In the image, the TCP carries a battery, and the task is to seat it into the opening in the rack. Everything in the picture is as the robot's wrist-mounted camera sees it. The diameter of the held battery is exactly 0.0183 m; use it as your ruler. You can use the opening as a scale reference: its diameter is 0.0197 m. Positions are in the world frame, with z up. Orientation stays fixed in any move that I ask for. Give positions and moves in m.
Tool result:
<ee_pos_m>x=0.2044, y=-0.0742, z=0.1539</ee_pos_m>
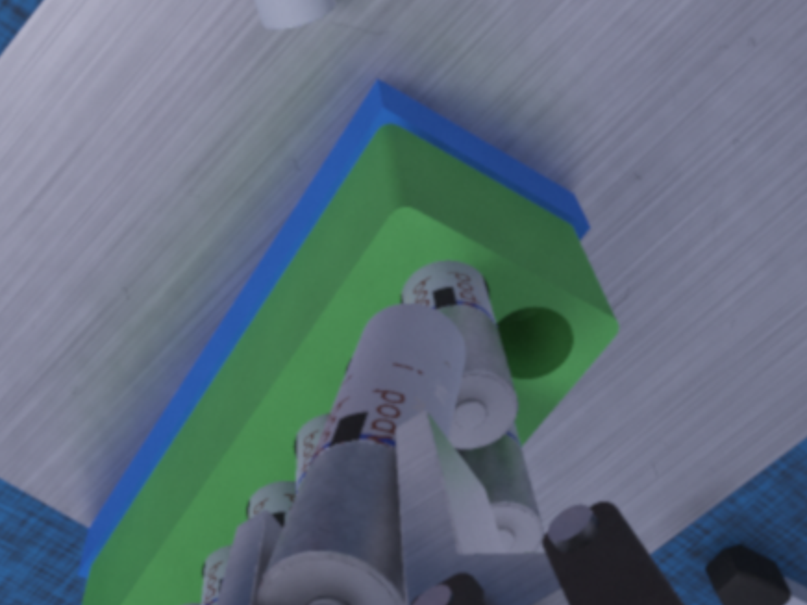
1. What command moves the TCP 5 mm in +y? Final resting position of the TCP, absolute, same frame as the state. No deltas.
x=0.2044, y=-0.0692, z=0.1539
